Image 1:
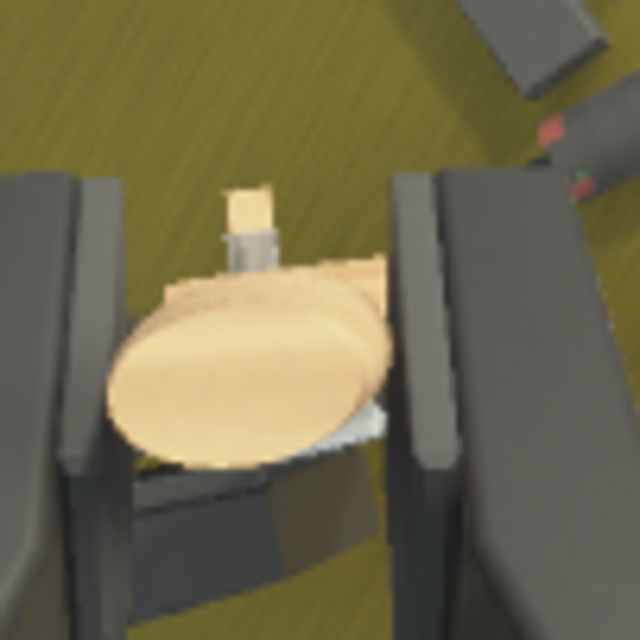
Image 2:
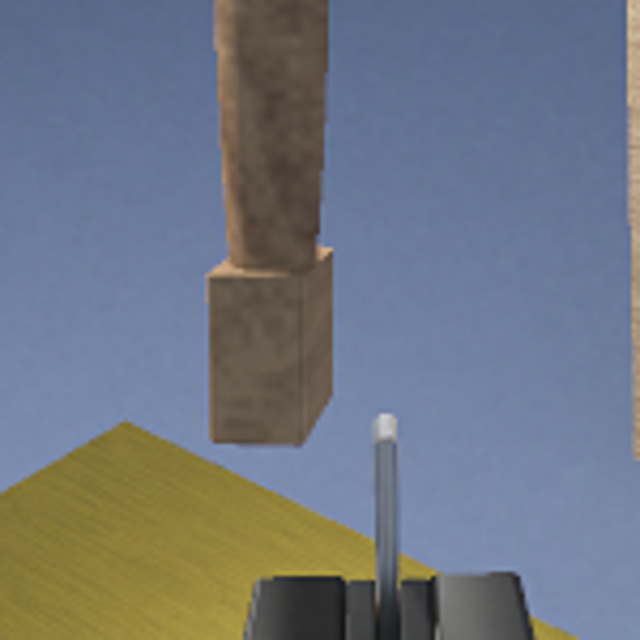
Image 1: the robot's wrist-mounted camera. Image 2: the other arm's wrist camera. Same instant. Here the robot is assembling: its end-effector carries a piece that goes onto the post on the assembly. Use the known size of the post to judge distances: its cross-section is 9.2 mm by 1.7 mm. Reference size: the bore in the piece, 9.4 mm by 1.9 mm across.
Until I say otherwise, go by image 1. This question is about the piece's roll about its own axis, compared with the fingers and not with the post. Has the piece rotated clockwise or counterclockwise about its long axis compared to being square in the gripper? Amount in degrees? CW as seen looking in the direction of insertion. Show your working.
Across its leading end, its midline runs from x=183, y=331 to x=391, y=306
Square in the fingers, that would run from x=182, y=320 to x=392, y=317
So it's rolled about 6° counterclockwise
Answer: counterclockwise, 6°
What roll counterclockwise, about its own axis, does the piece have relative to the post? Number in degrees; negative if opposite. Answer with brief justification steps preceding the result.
Across its leading end, its midline runs from x=183, y=331 to x=391, y=306
Matched to the post, that would run from x=185, y=343 to x=389, y=294
So it's rolled about 6° clockwise
Answer: -6
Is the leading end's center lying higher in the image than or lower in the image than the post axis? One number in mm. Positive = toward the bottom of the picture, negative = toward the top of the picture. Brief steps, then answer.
Leading end at x=287, y=318, post at x=321, y=436
Gap along the axis ≈ 0.5 mm
Pushed straight on, it lands at x=287, y=318
Its miss has a component of 117.9 px toward the top of the picture
Scale that way ≈ 15.39 px/mm
Offset = 117.9 / 15.39 = 7.7 mm
Answer: -7.7
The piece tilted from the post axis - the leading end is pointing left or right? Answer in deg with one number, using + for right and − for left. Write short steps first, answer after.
Leading end at x=287, y=318
50 mm back along its center line: x=256, y=358
If it were straight, that would be at x=299, y=321
The difference has a component of 43.0 px left
At about 21.19 px/mm, that's 43.0 / 21.19 = 2.0 mm
Its back end leans asin(2.0 / 50) = 2° that way, so its leading end points right
Answer: 2
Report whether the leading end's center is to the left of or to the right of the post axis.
left
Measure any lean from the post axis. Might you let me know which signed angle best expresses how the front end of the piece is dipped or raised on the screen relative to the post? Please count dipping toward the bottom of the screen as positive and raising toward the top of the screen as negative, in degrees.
-2°
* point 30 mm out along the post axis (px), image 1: x=335, y=463
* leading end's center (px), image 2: x=273, y=420
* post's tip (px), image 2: x=385, y=424
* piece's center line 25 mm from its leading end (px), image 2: x=273, y=68
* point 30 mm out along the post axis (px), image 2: x=378, y=2
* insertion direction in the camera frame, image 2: [0.01, 0.99, 0.13]
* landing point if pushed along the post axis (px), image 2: x=274, y=428
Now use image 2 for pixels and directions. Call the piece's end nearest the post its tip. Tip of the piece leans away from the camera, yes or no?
Yes
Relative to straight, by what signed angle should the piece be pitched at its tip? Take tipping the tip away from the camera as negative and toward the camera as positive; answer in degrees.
+3°
